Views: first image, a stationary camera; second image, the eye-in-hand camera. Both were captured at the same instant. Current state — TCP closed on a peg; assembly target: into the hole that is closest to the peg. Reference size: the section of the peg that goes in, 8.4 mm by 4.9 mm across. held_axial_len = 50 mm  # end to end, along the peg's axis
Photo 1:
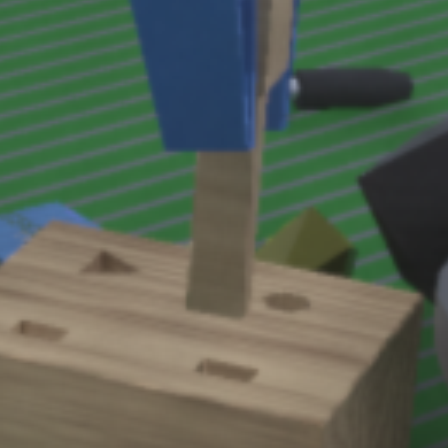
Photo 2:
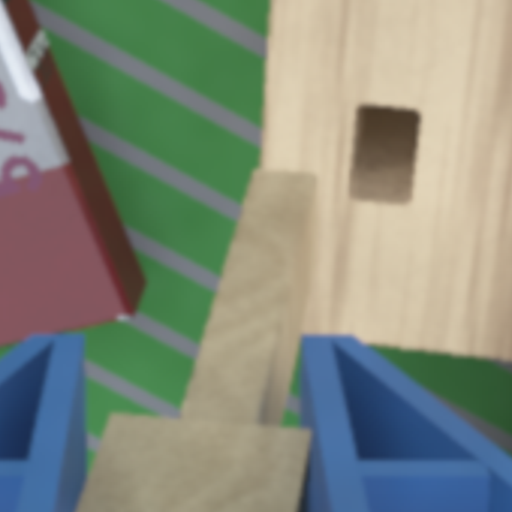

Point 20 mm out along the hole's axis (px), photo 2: (361, 280)
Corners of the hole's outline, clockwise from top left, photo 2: (356, 102), (422, 109), (411, 206), (347, 199)
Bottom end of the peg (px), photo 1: (217, 308)
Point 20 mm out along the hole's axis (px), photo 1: (236, 244)
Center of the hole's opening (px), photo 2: (384, 155)
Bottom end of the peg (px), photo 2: (284, 220)
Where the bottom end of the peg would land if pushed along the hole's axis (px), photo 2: (303, 147)

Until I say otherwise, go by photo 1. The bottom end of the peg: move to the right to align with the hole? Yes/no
Yes

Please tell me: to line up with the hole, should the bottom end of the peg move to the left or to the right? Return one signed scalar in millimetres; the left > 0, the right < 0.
-2
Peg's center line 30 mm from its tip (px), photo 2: (225, 450)
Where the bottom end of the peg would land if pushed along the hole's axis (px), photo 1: (212, 387)

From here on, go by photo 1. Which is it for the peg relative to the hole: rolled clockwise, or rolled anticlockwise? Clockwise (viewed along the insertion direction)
Anticlockwise

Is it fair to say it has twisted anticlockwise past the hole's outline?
Yes

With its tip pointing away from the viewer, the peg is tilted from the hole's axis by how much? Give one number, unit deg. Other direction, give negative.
0.0
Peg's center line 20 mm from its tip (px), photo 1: (227, 177)
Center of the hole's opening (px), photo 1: (226, 370)

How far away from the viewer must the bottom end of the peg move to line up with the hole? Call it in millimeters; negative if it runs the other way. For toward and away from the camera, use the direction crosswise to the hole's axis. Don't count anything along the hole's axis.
6

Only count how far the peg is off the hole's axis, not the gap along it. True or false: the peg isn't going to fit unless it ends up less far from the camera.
False
